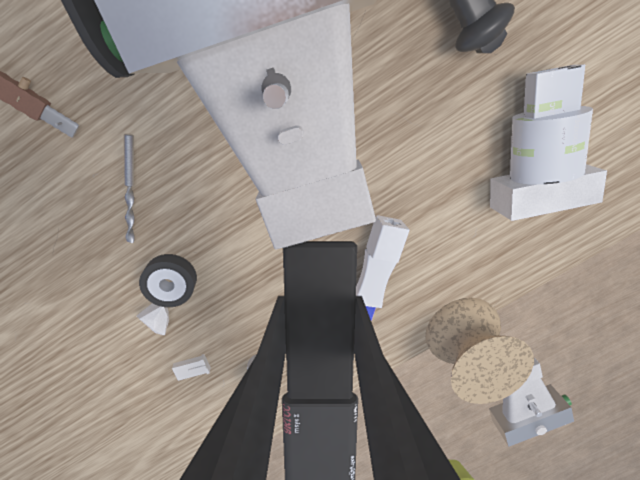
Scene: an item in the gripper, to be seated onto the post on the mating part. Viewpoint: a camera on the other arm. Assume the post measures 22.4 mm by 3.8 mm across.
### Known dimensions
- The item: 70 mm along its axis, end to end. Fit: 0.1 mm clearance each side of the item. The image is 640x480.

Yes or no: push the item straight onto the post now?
No. Swing the item's rear end 16.5 degrees right and 5.7 degrees farther from the camera, pivoting on its leading end. Move the item 1.3 mm left and 2.0 mm farther from the camera. Then slide it straight on.
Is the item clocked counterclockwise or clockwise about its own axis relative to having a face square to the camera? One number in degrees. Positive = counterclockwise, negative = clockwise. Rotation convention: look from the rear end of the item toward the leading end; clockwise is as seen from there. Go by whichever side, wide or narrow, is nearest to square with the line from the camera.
-5.2
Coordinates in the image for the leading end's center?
(324, 229)
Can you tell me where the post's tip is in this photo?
(319, 242)
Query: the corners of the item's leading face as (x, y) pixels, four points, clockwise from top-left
(277, 235), (371, 208), (376, 221), (274, 250)
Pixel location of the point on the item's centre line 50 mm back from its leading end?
(265, 43)
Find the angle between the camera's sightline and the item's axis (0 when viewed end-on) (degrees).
68.5 degrees
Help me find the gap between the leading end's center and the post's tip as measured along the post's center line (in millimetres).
4.7 mm
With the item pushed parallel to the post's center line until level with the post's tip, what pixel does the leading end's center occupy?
(324, 244)
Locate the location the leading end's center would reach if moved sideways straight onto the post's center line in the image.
(319, 227)
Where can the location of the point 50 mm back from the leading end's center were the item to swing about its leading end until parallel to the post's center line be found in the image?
(325, 36)
